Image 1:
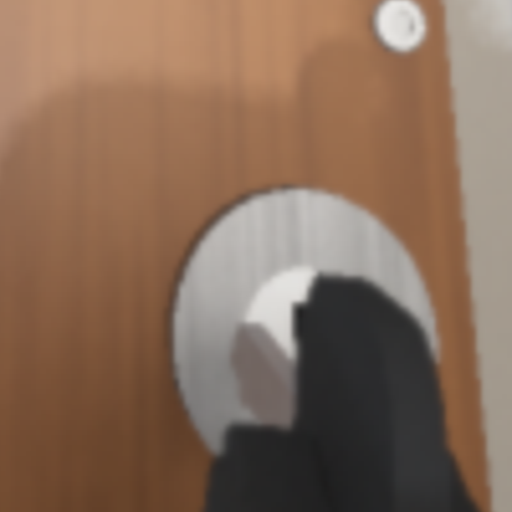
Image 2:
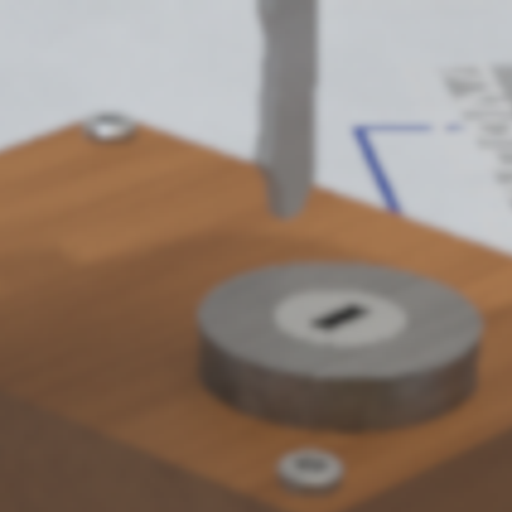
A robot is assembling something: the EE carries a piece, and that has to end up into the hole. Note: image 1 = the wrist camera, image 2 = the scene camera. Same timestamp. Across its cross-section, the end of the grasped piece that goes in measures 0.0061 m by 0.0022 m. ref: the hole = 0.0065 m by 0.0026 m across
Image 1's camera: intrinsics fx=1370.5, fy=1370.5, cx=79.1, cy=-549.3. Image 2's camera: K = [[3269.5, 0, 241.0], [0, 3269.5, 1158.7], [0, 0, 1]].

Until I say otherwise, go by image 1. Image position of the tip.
(243, 352)
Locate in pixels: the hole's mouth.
(306, 340)
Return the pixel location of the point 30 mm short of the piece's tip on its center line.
(319, 465)
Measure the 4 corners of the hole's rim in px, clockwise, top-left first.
(291, 302), (316, 302), (321, 380), (294, 380)
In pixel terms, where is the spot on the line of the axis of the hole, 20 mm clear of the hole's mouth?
(355, 383)
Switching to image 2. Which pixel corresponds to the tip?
(283, 213)
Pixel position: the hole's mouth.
(340, 317)
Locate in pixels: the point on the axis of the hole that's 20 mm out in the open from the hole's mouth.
(351, 102)
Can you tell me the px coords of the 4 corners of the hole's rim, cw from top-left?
(306, 324), (352, 303), (373, 311), (328, 332)
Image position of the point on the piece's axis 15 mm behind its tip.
(284, 53)
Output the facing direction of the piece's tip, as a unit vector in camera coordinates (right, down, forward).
[0.01, 0.76, 0.66]
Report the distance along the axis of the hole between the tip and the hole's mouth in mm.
7.7 mm
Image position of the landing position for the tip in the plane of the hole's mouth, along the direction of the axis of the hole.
(280, 293)
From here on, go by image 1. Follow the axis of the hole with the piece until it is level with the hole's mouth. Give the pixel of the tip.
(230, 338)
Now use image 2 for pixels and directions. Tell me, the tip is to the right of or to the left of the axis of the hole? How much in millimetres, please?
Left, 5.6 mm
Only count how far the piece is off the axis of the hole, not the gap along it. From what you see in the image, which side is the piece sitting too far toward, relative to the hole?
The left
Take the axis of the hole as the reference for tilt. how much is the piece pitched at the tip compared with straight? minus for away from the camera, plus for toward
-3°
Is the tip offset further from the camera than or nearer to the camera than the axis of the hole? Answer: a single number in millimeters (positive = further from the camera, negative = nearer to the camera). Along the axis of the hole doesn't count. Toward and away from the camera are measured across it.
+4.9
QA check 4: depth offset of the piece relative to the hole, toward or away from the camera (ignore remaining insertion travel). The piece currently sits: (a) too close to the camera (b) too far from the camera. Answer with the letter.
b
